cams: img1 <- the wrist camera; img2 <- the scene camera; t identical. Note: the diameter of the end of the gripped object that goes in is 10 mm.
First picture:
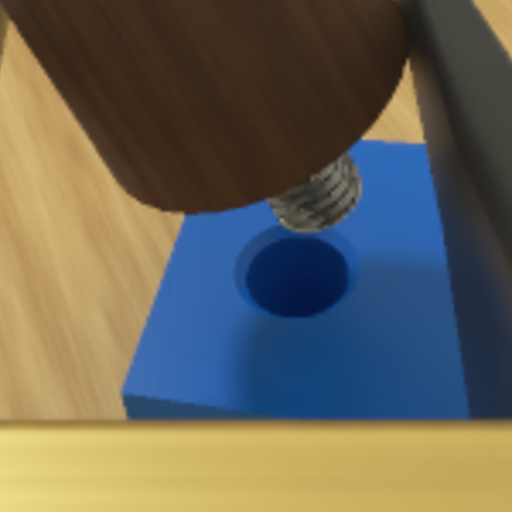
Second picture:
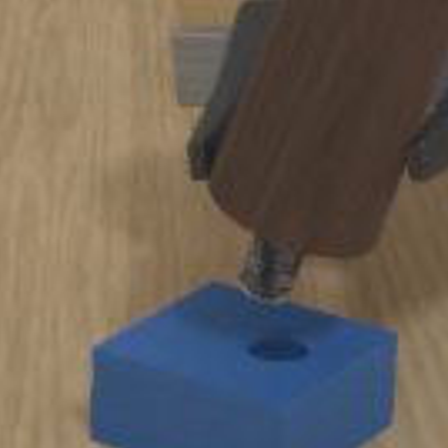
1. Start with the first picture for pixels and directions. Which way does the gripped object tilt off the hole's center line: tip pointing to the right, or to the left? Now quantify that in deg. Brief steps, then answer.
Tip at (320, 198)
20 mm back along its center line: (240, 62)
If it were straight, that would be at (301, 48)
The difference has a component of 63.1 px to the left
At about 10.39 px/mm, that's 63.1 / 10.39 = 6.1 mm
Its top leans asin(6.1 / 20) = 18° that way, so its tip points to the right
Final answer: right, 18°

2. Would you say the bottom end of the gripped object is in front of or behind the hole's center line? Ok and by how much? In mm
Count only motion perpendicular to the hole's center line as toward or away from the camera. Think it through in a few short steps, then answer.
The first picture: tip at (320, 198), hole at (296, 268)
The second picture: tip at (262, 289), hole at (278, 345)
Let g be the gap along the axis, d the offset away from the first picture's camera, and s the offset to the right in the first picture
s ≈ 3.5 mm
In the first picture it looks 6.7 mm out along the axis: 0.67 g + 0.74 d - 0.01 s = 6.7
In the second picture it looks 10.0 mm out along the axis: 0.91 g - 0.4 d + 0.11 s = 10.0
Solving: g = 10.4 mm, d = -0.3 mm
Final answer: in front, 0.3 mm
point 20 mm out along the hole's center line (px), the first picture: (277, 132)
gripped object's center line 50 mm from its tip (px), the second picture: (355, 48)
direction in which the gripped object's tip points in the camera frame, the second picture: [-0.32, 0.86, 0.40]
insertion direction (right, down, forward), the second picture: [-0.04, 0.94, 0.33]
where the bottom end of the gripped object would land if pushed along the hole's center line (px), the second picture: (260, 342)
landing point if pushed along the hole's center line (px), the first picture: (328, 266)
